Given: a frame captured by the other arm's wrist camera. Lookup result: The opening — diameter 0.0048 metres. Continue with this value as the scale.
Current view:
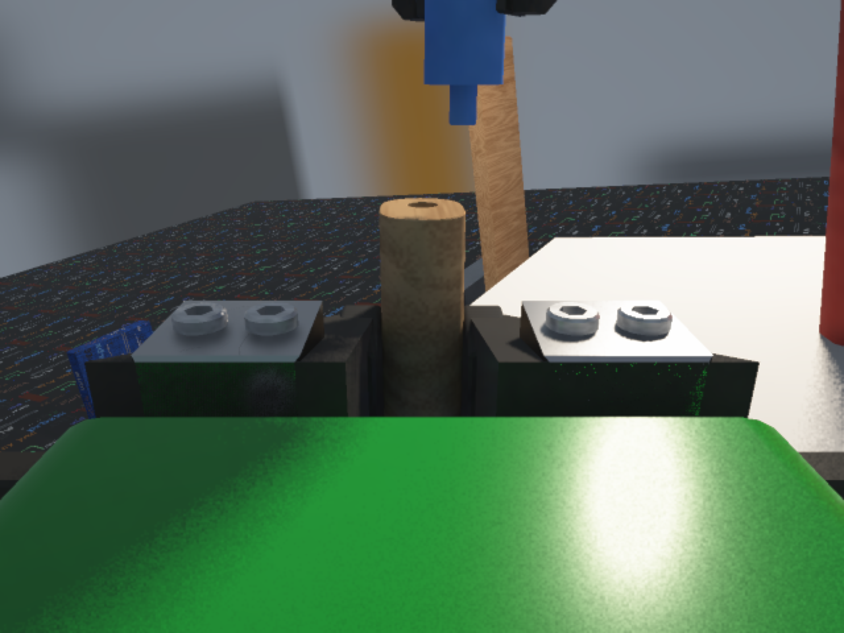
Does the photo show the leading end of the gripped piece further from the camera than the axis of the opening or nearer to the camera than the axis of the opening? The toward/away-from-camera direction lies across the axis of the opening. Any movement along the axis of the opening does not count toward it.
Further
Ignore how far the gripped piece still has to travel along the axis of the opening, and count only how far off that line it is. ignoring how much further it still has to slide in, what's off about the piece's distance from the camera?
it's too far
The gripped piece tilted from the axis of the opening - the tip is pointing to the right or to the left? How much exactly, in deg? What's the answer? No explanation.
0°
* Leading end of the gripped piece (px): [462, 124]
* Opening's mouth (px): [422, 204]
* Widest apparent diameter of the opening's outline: 30 px
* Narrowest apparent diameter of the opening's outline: 6 px
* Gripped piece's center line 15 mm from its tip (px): [464, 19]
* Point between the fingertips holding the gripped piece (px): [471, 17]
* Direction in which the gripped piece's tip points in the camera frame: [0.00, 0.94, 0.35]
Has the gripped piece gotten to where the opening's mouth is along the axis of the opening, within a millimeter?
No
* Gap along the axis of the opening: 12.0 mm
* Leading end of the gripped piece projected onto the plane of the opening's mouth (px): [461, 201]
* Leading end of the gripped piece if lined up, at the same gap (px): [422, 125]
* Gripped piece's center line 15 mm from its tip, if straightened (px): [464, 19]
